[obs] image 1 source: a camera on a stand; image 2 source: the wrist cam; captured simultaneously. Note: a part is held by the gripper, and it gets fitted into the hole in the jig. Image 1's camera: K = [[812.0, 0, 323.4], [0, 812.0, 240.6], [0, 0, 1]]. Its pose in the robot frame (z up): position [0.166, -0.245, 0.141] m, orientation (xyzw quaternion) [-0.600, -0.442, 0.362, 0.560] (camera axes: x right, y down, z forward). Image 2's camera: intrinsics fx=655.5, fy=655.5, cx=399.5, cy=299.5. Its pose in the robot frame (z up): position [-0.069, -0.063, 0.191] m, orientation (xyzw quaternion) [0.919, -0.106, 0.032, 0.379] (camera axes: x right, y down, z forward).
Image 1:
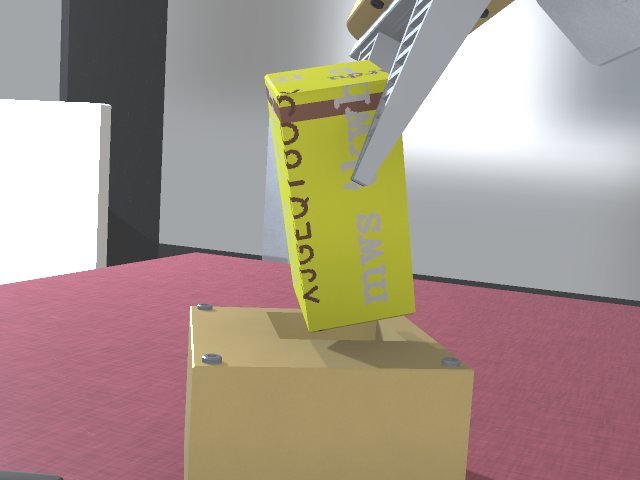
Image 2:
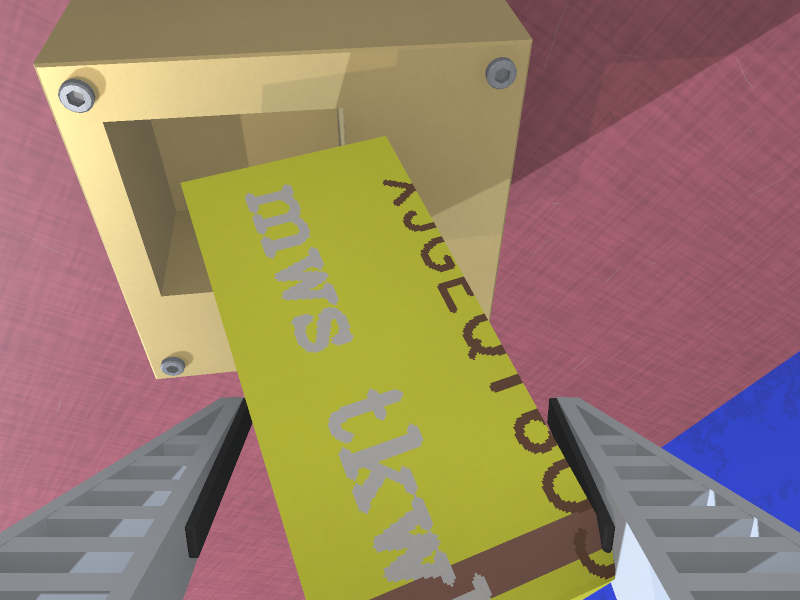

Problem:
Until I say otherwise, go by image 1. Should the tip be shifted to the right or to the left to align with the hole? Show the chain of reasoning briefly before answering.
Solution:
Tip at [351, 300], hole at [332, 325]
Gap along the axis ≈ 11.1 mm
Pushed straight in, it lands at [349, 332]
Its miss has a component of 17.5 px to the right
Scale that way ≈ 2.85 px/mm
Offset = 17.5 / 2.85 = 6.1 mm
Final answer: left

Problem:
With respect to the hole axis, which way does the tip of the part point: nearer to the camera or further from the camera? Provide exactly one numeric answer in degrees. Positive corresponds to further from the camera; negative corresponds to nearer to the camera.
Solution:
17

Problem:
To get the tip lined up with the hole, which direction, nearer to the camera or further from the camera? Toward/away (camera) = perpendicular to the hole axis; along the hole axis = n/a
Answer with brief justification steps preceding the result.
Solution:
Image 1: tip at [351, 300], hole at [332, 325]
Image 2: tip at [293, 224], hole at [243, 211]
Let g be the gap along the axis, d the offset away from image 1's camera, and s the offset to the right in image 1
s ≈ 6.1 mm
In image 1 it looks 8.9 mm out along the axis: 0.98 g + 0.21 d = 8.9
In image 2 it looks 9.3 mm across the axis (right is positive): -1.0 d + 0.01 s = 9.3
Solving: g = 11.1 mm, d = -9.2 mm
Final answer: further
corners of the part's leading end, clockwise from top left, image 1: [296, 289], [386, 272], [412, 313], [311, 332]
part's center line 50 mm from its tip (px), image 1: [336, 162]
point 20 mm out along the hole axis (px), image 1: [335, 270]
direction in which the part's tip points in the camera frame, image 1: [0.11, 0.92, 0.38]
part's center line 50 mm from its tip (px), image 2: [390, 461]
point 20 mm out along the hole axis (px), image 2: [240, 275]
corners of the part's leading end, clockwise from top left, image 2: [185, 181], [379, 137], [373, 255], [219, 298]
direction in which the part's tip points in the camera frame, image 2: [-0.38, -0.78, 0.50]
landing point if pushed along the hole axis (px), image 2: [292, 190]

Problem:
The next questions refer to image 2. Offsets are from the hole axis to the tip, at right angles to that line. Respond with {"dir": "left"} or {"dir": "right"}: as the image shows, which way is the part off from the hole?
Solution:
{"dir": "right"}
